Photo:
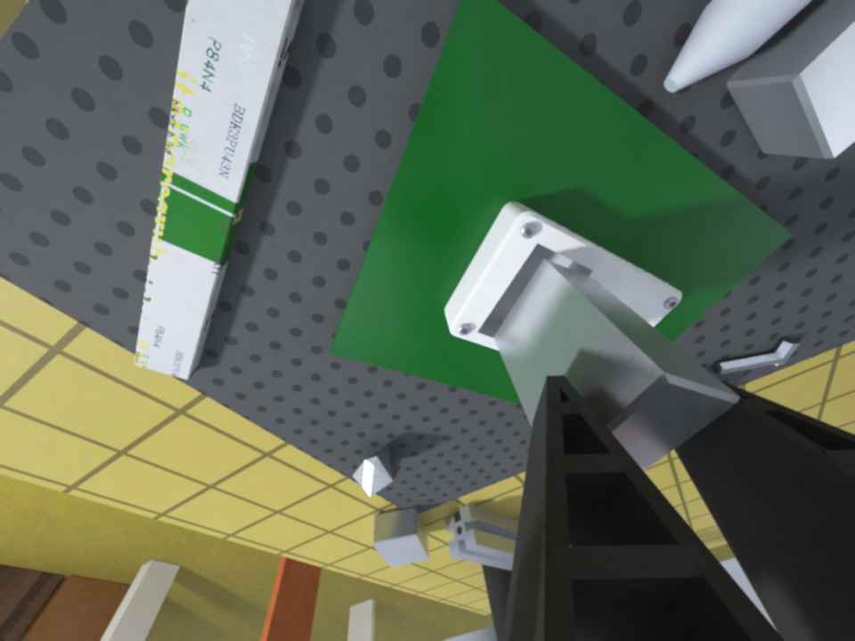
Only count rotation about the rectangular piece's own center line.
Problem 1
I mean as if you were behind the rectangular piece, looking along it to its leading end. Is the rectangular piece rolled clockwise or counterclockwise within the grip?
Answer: clockwise
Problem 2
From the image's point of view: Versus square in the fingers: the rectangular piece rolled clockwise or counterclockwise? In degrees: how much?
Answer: clockwise, 22 degrees
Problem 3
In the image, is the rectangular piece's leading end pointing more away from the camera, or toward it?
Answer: away
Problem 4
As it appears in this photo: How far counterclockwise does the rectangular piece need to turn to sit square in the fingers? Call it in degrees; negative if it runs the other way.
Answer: 22
